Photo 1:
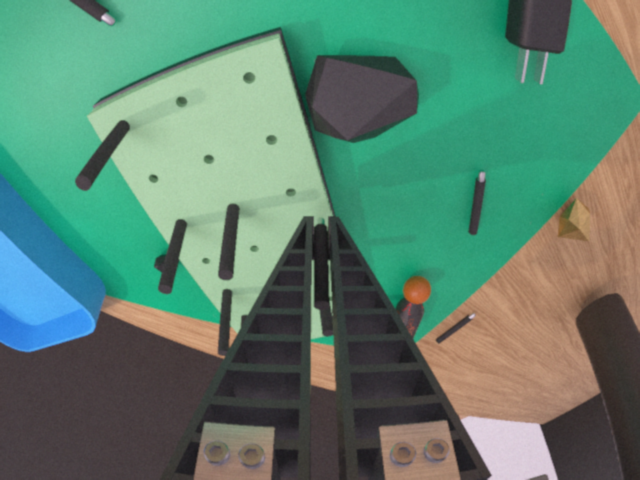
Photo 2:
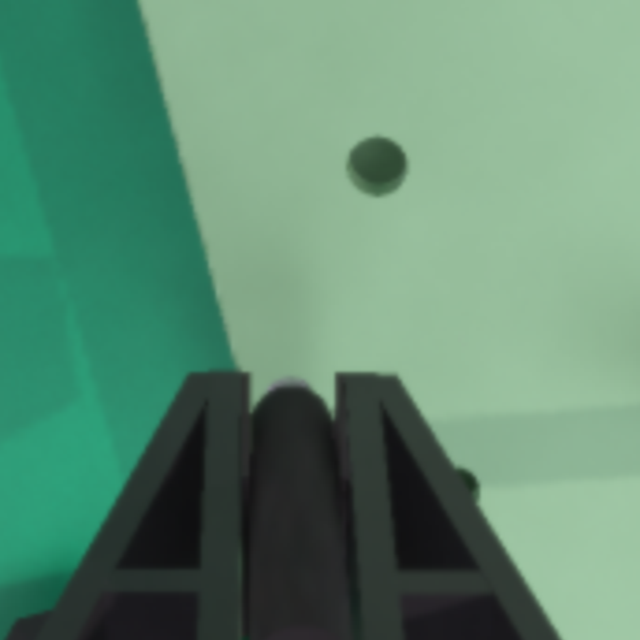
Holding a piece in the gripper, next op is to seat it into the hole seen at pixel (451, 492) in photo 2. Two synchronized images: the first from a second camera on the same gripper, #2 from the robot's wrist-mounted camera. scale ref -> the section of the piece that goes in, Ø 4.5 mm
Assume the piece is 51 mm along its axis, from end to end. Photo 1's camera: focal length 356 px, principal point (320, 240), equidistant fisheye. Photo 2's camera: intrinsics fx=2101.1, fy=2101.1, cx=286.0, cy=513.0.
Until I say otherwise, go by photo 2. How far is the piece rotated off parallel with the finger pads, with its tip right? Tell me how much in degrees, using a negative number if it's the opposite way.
0
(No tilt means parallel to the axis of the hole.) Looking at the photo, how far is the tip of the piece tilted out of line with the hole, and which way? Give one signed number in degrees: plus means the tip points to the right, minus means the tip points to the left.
-5°
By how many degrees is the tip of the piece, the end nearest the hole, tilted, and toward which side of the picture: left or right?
5° to the left
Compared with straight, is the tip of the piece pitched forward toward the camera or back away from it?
The tip is pitched back away from the camera.
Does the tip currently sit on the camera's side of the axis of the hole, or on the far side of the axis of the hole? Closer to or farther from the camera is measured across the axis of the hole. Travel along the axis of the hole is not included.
camera's side
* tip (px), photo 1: (320, 219)
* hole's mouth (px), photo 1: (290, 192)
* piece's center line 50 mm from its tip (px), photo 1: (321, 303)
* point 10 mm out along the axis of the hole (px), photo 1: (291, 205)
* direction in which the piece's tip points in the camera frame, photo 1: [-0.01, -0.71, 0.70]
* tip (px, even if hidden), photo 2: (290, 397)
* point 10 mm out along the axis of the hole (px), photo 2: (450, 540)
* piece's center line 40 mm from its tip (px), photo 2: (298, 599)
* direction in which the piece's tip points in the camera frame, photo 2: [-0.01, -0.39, 0.92]
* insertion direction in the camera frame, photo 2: [0.08, -0.42, 0.91]
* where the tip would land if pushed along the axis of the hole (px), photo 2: (297, 363)
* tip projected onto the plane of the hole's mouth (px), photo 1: (318, 209)
